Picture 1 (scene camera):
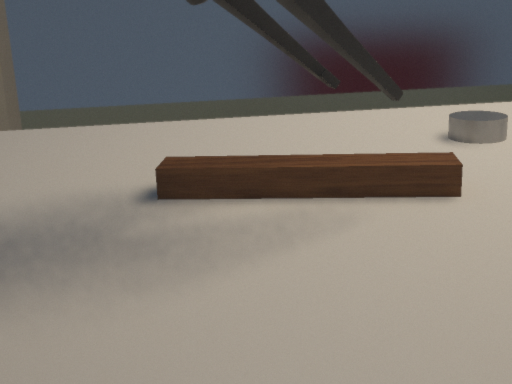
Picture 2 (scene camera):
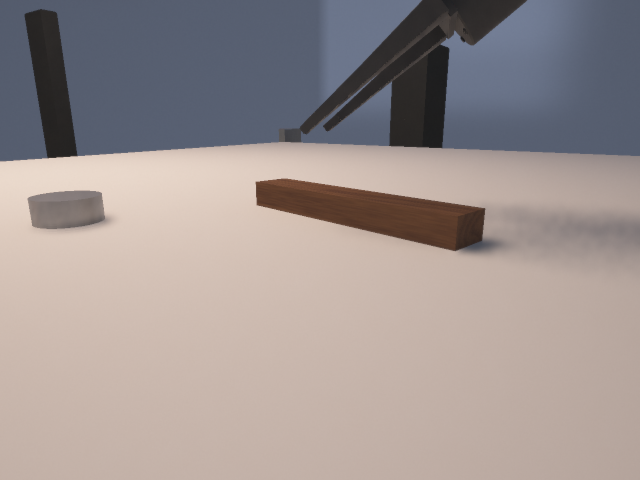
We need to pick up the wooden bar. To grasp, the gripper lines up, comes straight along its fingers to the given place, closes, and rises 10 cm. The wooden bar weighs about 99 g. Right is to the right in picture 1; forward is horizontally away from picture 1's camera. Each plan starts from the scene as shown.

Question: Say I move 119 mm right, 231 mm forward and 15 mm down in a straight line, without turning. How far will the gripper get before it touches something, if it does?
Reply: All the way

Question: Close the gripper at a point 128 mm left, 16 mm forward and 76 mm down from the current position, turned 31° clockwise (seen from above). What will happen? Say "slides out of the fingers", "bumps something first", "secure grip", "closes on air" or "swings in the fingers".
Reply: bumps something first

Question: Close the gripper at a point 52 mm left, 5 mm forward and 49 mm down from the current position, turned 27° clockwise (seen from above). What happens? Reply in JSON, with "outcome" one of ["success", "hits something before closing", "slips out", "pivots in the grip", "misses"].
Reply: {"outcome": "success"}

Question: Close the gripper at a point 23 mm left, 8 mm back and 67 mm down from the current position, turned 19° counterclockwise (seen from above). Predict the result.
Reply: A finger hits the wooden bar on the way in.
